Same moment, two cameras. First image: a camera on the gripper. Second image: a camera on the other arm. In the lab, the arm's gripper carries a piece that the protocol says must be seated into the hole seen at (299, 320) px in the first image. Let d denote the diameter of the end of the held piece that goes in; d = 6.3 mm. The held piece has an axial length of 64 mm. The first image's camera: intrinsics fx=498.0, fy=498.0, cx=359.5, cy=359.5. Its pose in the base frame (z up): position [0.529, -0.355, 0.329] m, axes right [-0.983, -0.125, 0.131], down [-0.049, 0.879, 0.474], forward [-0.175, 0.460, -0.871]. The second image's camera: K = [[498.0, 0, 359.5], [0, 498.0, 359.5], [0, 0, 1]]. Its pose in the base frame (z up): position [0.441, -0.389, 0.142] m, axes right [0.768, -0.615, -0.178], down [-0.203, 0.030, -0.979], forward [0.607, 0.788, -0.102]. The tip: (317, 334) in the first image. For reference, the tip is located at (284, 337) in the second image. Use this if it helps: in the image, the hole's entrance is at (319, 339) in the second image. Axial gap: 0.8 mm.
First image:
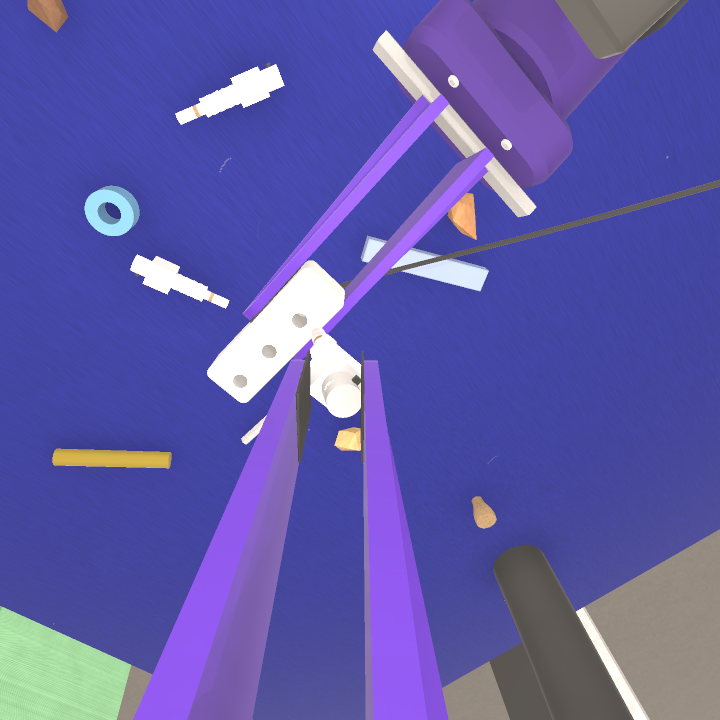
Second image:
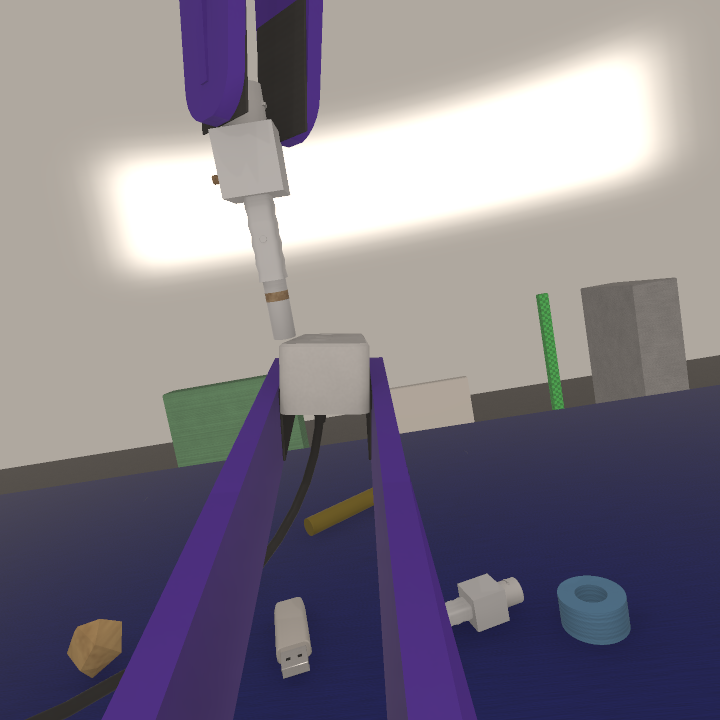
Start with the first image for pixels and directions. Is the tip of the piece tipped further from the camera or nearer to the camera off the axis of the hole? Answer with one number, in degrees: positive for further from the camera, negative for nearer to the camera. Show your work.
Tip at (317, 334)
50 mm back along its center line: (337, 382)
If it were straight, that would be at (306, 383)
The difference has a component of 8.7 px nearer to the camera
At about 2.74 px/mm, that's 8.7 / 2.74 = 3.2 mm
Its rear end leans asin(3.2 / 50) = 4° that way, so its tip points further from the camera
So: 4
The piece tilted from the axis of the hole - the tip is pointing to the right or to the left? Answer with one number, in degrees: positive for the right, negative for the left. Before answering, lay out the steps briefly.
Tip at (317, 334)
50 mm back along its center line: (337, 382)
If it were straight, that would be at (306, 383)
The difference has a component of 29.2 px to the right
At about 3.01 px/mm, that's 29.2 / 3.01 = 9.7 mm
Its rear end leans asin(9.7 / 50) = 11° that way, so its tip points to the left
So: -11
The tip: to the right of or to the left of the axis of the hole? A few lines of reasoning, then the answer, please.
Tip at (317, 334), hole at (299, 320)
Gap along the axis ≈ 0.8 mm
Pushed straight in, it lands at (318, 333)
Its miss has a component of 21.4 px to the right
Scale that way ≈ 2.38 px/mm
Offset = 21.4 / 2.38 = 9.0 mm
So: Right
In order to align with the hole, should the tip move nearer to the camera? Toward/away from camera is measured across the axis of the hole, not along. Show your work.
The first image: tip at (317, 334), hole at (299, 320)
The second image: tip at (284, 337), hole at (319, 339)
Let g be the gap along the axis, d the offset away from the first image's camera, and s the offset to the right in the first image
s ≈ 9.0 mm
In the first image it looks 2.7 mm out along the axis: 0.32 g + 0.94 d - 0.06 s = 2.7
In the second image it looks 0.7 mm out along the axis: 1.0 g + 0.05 d - 0.02 s = 0.7
Solving: g = 0.7 mm, d = 3.2 mm
So: Yes
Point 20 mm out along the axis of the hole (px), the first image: (293, 336)
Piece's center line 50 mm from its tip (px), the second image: (249, 148)
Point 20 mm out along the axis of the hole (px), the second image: (318, 268)
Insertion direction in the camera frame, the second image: [0.01, 1.00, 0.09]
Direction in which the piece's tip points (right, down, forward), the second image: [0.15, 0.96, 0.23]
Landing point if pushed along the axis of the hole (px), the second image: (285, 340)
